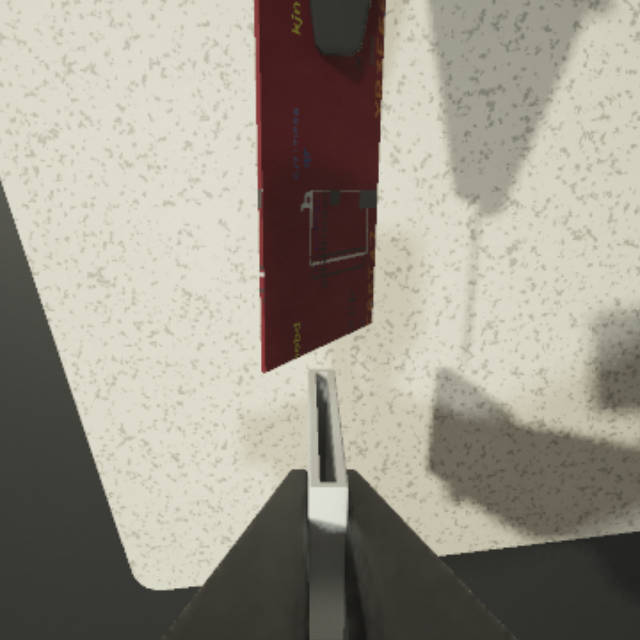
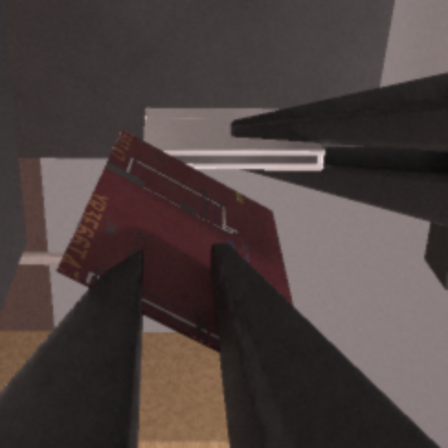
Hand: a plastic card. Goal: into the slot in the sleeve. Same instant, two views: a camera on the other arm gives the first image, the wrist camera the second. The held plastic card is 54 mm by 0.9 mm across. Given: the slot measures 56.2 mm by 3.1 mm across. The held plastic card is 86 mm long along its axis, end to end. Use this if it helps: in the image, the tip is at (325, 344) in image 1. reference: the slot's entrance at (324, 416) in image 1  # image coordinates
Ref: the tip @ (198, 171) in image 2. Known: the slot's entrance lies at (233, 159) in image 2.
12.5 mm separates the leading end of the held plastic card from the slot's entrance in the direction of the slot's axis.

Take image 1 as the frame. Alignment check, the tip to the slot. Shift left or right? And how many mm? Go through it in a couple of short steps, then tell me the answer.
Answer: Tip at (325, 344), slot at (324, 416)
Gap along the axis ≈ 12.5 mm
Pushed straight in, it lands at (324, 394)
Its miss has a component of 0.1 px right
Scale that way ≈ 4.34 px/mm
Offset = 0.1 / 4.34 = 0.0 mm
Answer: 0.0 mm
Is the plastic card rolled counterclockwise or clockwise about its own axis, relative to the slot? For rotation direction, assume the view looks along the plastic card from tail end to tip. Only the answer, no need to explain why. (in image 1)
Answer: Clockwise
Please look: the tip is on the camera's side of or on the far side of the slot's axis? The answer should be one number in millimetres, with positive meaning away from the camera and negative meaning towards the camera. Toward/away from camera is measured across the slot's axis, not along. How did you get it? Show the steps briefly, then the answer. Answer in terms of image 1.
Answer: Image 1: tip at (325, 344), slot at (324, 416)
Image 2: tip at (198, 171), slot at (233, 159)
Let g be the gap along the axis, d the offset away from image 1's camera, and s the offset to the right in image 1
s ≈ 0.0 mm
In image 1 it looks 16.6 mm out along the axis: 0.91 g + 0.42 d = 16.6
In image 2 it looks -11.6 mm across the axis (right is positive): -0.93 d + 0.36 s = -11.6
Solving: g = 12.5 mm, d = 12.5 mm
Answer: 12.5
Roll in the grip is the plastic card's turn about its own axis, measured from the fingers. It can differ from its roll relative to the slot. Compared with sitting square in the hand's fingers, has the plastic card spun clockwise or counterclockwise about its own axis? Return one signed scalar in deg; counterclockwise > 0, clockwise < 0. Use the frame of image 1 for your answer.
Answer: -28
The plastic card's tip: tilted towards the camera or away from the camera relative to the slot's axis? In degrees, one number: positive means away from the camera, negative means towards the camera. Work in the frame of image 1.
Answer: -4
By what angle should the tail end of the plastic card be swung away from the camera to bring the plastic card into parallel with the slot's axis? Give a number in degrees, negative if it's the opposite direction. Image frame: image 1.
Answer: -4
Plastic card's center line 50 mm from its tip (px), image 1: (329, 104)
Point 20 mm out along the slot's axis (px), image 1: (325, 328)
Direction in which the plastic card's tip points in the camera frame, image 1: [-0.01, 0.94, 0.34]
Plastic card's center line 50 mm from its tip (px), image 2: (193, 245)
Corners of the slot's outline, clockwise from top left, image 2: (148, 154), (317, 155), (317, 164), (148, 163)
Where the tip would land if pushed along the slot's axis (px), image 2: (196, 158)
